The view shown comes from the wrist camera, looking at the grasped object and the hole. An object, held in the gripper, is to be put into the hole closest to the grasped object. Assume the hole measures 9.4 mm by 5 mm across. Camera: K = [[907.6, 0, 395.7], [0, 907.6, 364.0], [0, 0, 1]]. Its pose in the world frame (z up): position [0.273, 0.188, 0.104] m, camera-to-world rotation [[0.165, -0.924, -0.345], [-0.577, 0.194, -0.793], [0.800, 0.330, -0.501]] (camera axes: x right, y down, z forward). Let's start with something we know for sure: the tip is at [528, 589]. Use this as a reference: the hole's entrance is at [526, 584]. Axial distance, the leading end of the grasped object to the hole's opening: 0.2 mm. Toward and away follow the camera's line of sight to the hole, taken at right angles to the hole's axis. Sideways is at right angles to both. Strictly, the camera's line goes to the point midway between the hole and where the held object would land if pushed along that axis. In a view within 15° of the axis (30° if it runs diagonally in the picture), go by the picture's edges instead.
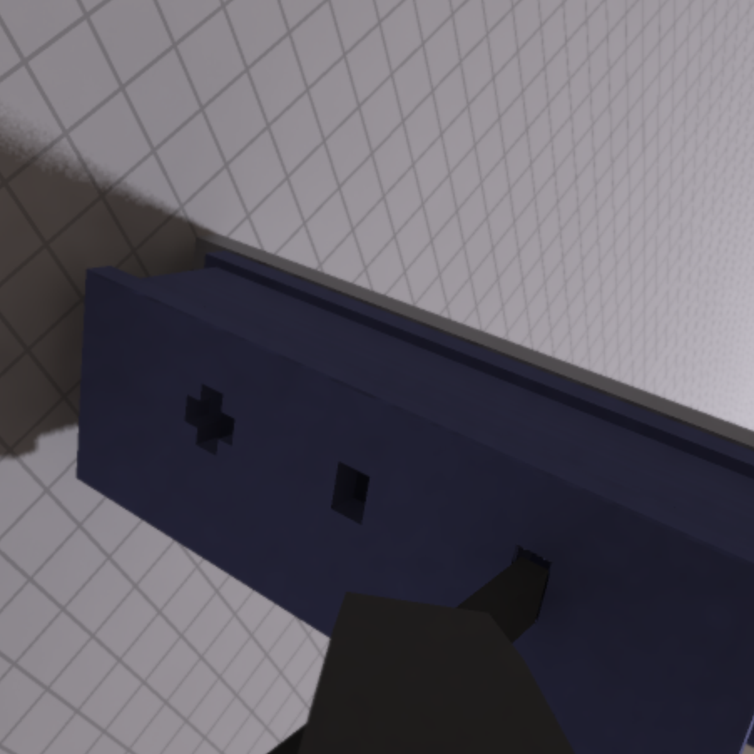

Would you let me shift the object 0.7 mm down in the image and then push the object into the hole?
Not yet. That move goes the wrong way. Shift the object 0.7 mm up in the image. Then push it straight in.
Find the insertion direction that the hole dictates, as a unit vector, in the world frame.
[0.00, -1.00, 0.00]
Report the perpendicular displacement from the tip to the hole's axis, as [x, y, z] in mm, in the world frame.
[0.5, 0.0, -0.5]
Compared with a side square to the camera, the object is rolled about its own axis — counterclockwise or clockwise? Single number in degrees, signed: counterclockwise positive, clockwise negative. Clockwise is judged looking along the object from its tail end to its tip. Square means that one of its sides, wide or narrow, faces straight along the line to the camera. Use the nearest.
29
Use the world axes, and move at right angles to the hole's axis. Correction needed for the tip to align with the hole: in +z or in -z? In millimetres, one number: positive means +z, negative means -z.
-0.5
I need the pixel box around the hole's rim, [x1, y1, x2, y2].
[503, 547, 550, 621]
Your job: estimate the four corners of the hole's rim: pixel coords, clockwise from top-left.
[517, 547], [550, 563], [534, 621], [503, 604]
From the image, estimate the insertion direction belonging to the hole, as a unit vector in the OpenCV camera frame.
[0.58, -0.19, 0.79]
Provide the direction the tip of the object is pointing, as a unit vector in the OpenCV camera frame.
[0.58, -0.19, 0.79]
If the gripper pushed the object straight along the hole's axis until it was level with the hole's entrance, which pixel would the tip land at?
[528, 589]
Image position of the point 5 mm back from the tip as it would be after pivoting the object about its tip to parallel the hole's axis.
[510, 604]
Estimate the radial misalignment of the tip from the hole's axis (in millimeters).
0.7 mm
